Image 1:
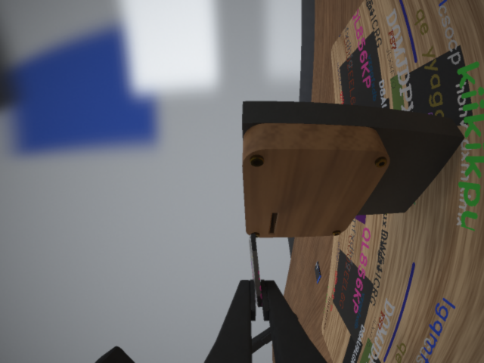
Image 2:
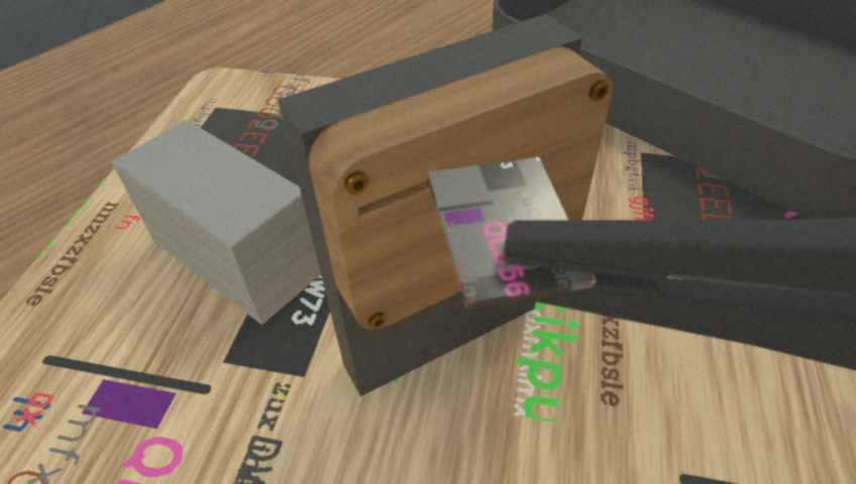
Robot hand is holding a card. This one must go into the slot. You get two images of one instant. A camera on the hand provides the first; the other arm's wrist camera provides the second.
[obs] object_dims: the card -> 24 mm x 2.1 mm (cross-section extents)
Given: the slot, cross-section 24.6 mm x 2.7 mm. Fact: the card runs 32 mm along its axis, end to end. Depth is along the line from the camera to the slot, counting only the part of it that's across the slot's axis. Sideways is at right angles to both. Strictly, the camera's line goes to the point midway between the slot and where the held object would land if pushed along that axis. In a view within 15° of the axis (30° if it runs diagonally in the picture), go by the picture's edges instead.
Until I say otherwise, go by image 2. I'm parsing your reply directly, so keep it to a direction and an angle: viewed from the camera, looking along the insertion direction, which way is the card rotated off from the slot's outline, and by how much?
clockwise 2°
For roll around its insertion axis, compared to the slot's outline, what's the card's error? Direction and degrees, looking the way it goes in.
Clockwise 2°
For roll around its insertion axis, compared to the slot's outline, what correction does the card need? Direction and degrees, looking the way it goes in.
Counterclockwise 2°
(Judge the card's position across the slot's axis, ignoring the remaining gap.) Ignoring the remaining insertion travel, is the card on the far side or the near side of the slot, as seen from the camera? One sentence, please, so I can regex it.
It is on the near side.
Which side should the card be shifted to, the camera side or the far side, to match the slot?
The far side, 5 mm.
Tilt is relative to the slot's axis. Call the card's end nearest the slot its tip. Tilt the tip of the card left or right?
Left
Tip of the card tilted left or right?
Right
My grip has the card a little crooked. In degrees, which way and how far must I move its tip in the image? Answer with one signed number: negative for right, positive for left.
18°
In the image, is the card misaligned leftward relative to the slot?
No
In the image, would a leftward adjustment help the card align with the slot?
Yes
